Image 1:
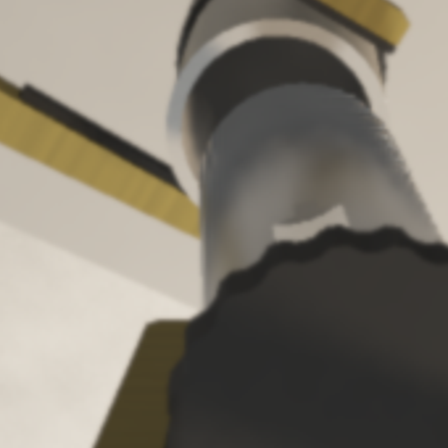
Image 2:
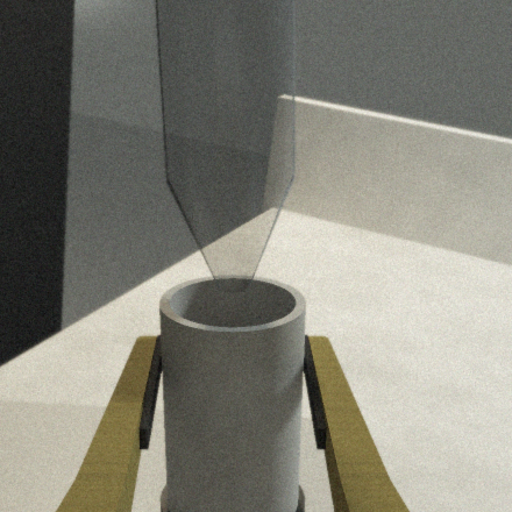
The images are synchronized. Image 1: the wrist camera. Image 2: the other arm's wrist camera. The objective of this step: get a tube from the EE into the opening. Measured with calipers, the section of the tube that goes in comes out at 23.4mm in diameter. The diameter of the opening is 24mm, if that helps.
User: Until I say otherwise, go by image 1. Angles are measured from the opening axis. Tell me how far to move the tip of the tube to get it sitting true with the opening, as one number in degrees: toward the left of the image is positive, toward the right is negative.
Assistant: -3°

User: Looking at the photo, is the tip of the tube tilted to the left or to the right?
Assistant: To the left.

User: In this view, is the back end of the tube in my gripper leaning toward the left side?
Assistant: No

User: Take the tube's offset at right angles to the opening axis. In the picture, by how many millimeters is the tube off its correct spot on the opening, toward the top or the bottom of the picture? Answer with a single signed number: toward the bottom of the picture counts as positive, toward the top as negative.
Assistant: +1.4 mm

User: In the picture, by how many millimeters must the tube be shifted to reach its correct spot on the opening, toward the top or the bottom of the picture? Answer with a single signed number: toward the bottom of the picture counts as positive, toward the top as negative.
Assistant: -1.4 mm

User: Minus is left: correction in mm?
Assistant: -1.7 mm

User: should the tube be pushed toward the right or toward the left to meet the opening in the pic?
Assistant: toward the left

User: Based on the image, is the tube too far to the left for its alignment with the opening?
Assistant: No
